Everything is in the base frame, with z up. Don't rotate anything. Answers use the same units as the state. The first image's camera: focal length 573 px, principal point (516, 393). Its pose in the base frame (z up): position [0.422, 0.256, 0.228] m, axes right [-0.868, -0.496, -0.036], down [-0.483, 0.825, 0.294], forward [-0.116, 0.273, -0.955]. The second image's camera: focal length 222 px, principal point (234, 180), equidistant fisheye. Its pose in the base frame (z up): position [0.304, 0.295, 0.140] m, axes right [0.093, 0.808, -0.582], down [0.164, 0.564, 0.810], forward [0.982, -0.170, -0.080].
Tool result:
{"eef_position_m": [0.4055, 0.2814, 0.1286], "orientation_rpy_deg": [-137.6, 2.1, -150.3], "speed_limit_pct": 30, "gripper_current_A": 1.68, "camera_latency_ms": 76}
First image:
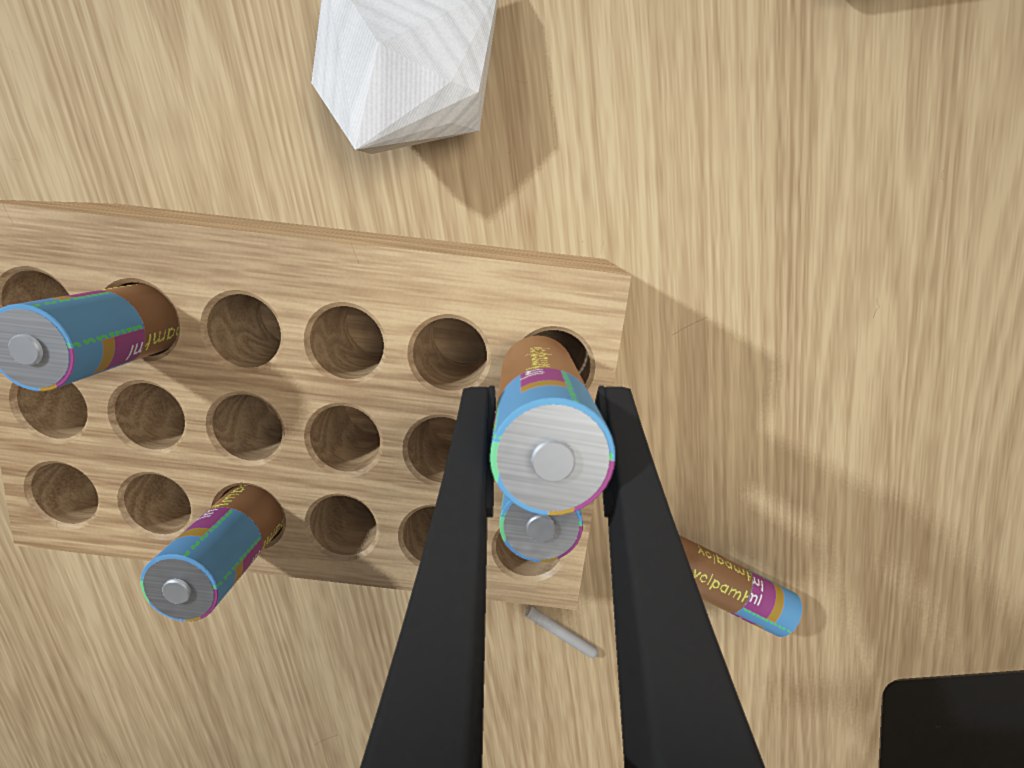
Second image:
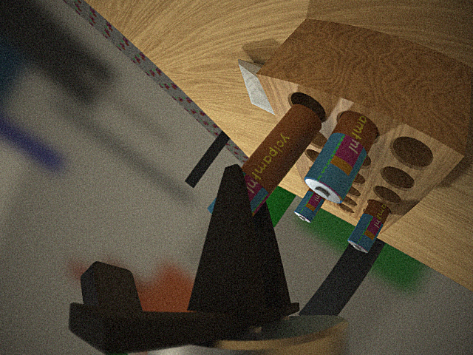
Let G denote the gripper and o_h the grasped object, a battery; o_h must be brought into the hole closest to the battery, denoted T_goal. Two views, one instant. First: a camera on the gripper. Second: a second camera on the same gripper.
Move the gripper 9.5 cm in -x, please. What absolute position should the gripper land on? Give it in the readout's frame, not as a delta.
[0.3105, 0.2814, 0.1286]
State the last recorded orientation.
[-137.6, 2.1, -150.3]
